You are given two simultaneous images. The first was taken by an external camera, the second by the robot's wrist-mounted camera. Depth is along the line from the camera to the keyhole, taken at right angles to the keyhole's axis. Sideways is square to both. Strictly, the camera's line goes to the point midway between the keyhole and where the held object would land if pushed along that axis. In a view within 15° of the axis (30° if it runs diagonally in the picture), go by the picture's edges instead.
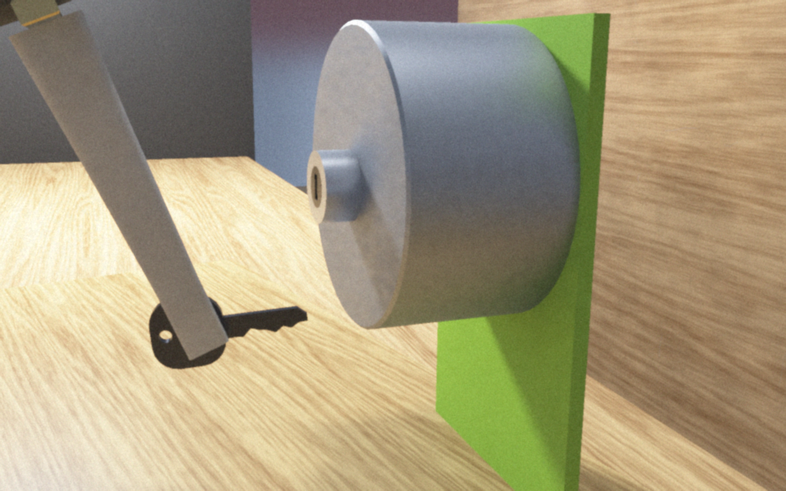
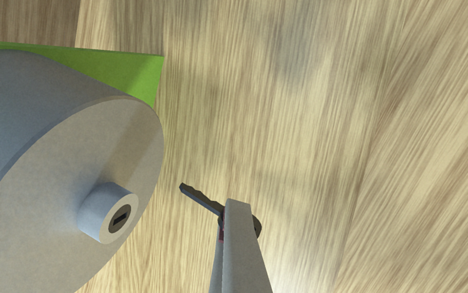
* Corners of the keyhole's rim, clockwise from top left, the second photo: (113, 219), (127, 211), (126, 217), (112, 226)
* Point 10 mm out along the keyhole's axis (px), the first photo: (285, 188)

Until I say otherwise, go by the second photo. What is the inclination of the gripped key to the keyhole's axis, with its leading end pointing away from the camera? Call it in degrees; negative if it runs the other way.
-10

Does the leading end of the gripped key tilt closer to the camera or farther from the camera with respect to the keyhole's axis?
Closer
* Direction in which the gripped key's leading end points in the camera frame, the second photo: [-0.85, -0.52, 0.11]
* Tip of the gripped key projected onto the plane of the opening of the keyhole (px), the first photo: (319, 315)

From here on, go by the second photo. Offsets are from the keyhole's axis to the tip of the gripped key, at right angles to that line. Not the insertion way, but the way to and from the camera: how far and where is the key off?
33 mm too far from the camera

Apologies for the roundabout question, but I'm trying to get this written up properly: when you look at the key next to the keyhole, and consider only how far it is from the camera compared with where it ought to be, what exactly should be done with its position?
Move it closer to the camera
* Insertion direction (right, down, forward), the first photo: [0.94, -0.07, 0.34]

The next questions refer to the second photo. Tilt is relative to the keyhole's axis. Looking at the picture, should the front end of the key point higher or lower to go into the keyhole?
lower

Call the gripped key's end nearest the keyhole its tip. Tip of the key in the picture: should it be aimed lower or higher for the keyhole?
lower
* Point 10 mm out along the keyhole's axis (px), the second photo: (139, 229)
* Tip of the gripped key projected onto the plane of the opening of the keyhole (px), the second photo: (174, 181)
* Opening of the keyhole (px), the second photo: (120, 218)
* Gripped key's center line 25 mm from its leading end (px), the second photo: (218, 209)
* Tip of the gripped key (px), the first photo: (307, 316)
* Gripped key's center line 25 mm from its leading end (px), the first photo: (230, 326)
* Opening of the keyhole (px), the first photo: (316, 187)
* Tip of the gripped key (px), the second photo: (180, 184)
